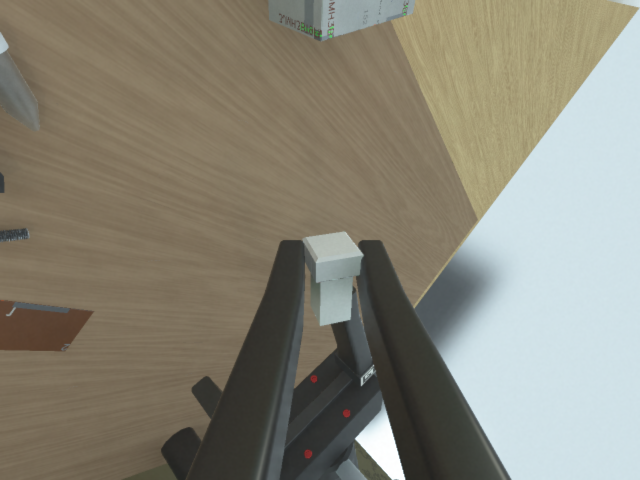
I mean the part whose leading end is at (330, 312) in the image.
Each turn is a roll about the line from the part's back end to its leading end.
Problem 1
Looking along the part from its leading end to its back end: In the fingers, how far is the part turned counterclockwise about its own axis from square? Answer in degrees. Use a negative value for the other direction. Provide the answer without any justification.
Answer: -17

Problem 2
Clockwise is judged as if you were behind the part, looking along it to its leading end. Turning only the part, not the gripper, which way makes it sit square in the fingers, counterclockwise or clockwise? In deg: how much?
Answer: Clockwise, 17 deg

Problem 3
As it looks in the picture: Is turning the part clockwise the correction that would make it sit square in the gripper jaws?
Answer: Yes
